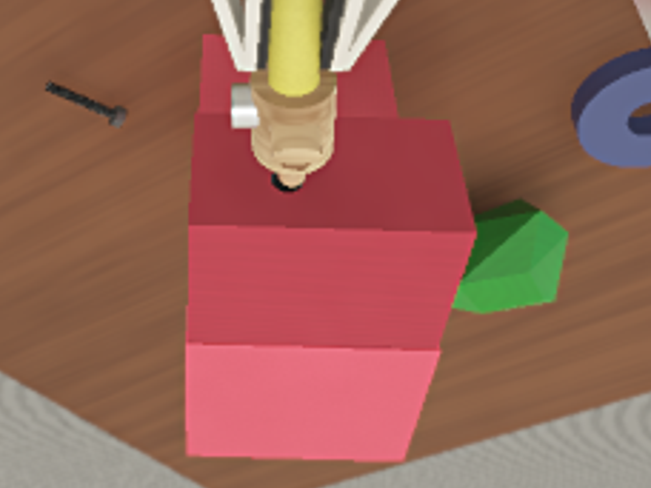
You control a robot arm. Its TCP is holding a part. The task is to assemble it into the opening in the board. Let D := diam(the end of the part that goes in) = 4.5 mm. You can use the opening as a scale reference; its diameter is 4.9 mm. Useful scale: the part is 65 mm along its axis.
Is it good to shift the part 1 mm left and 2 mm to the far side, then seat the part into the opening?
Not yet. Swing the part's tail end 3° right, pivoting on its tip. Then make that move, and slide it straight in.
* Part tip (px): (291, 178)
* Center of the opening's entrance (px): (287, 179)
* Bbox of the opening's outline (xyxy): [272, 168, 301, 191]
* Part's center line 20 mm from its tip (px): (293, 89)
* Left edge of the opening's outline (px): (272, 177)
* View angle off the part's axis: 40°
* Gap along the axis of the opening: 2 mm
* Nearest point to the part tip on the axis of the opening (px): (288, 170)
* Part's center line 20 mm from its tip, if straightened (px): (301, 89)
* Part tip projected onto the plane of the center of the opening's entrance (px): (290, 188)
